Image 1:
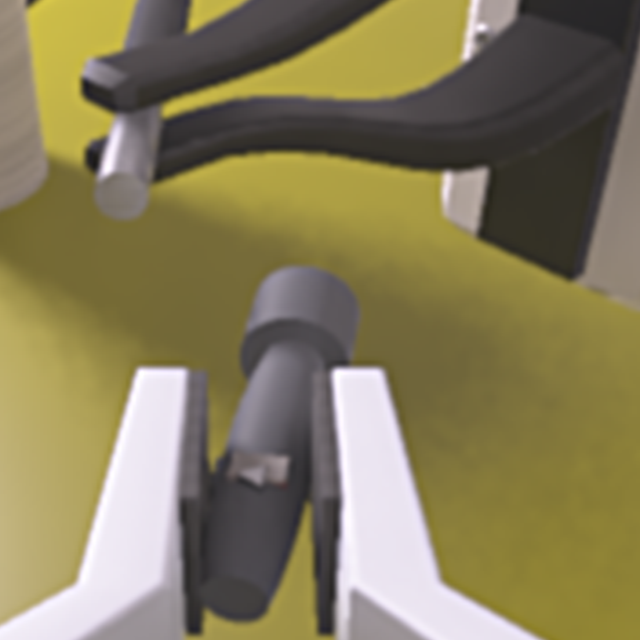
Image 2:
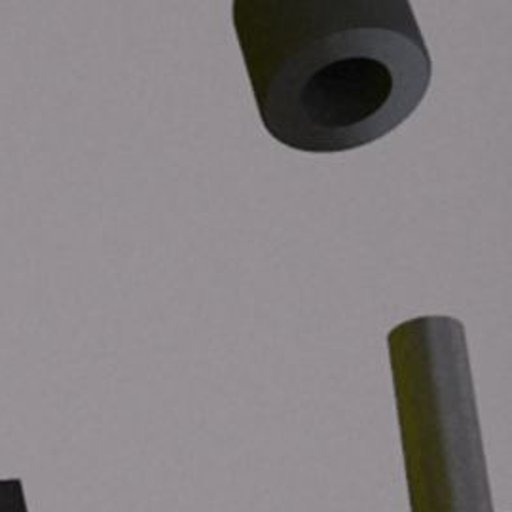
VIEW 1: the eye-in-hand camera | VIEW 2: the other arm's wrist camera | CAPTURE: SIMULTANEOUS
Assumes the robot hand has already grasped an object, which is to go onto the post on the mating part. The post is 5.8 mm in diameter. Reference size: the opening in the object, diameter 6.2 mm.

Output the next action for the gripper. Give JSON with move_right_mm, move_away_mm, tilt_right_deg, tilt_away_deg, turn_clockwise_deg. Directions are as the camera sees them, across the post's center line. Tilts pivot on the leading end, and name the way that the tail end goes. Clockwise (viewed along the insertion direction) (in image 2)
{"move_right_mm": 3.1, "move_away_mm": 22.4, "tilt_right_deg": 8, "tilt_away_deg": -8, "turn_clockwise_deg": 0}
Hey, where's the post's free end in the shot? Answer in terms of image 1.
[121, 195]
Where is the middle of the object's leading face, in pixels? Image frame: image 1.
[307, 309]
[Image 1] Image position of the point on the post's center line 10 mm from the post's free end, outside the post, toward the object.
[111, 239]
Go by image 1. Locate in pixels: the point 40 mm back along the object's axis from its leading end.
[236, 592]
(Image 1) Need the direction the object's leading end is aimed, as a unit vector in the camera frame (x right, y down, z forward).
[0.17, -0.65, 0.74]
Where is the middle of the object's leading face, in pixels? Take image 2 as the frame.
[345, 92]
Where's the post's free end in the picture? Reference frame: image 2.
[425, 334]
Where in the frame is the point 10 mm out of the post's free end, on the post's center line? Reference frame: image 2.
[408, 222]
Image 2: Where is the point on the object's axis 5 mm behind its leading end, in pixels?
[328, 42]
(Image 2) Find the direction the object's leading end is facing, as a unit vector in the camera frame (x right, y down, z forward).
[0.11, 0.82, -0.56]
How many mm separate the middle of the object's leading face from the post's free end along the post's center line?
7.0 mm
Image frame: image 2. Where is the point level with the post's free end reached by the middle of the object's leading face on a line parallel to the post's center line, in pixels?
[358, 181]
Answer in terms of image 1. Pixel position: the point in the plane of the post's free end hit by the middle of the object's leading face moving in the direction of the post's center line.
[305, 276]
